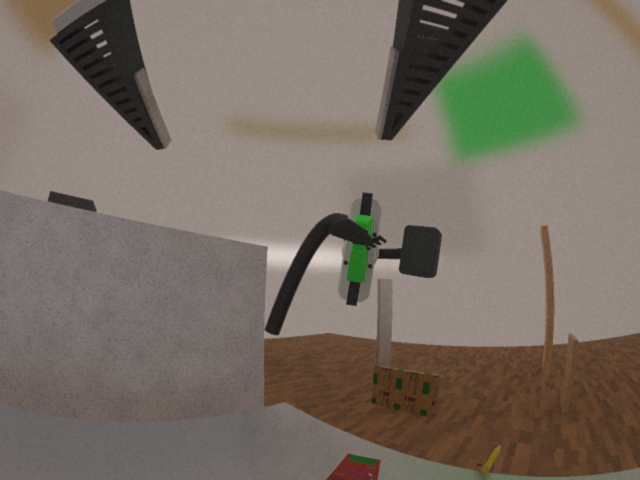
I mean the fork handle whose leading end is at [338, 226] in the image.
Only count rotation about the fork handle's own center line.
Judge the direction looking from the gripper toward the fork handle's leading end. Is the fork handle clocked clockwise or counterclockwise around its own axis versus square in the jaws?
Clockwise

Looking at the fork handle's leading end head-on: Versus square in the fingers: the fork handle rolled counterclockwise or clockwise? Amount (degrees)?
31.2 deg counterclockwise

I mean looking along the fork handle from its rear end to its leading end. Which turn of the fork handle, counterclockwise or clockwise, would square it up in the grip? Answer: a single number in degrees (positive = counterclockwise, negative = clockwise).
31.2
